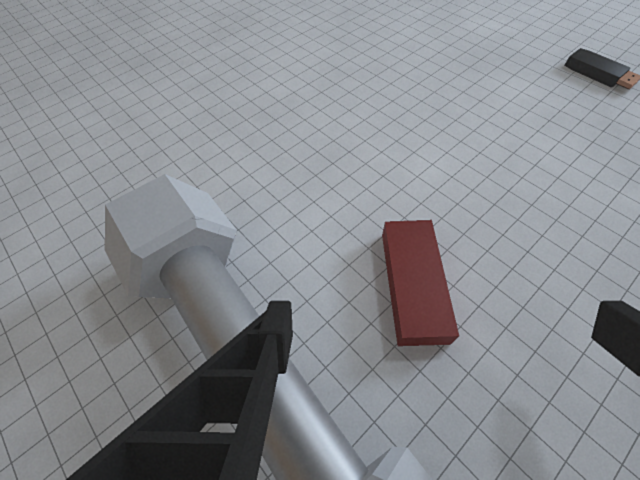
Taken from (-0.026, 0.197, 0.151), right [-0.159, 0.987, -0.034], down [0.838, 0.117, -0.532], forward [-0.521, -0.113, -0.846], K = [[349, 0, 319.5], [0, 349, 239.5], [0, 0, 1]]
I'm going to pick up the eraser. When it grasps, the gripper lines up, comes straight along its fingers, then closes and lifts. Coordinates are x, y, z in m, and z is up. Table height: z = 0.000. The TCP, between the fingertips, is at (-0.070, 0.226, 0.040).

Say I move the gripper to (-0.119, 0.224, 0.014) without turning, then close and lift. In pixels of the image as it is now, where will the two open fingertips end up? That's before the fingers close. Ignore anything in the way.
(315, 237) and (526, 235)

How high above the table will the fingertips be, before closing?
0.014 m

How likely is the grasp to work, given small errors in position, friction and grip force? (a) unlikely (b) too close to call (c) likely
c

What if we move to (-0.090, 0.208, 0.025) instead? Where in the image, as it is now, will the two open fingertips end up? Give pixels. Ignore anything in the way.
(263, 277) and (509, 277)

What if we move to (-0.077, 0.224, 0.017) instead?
(296, 321) and (546, 322)
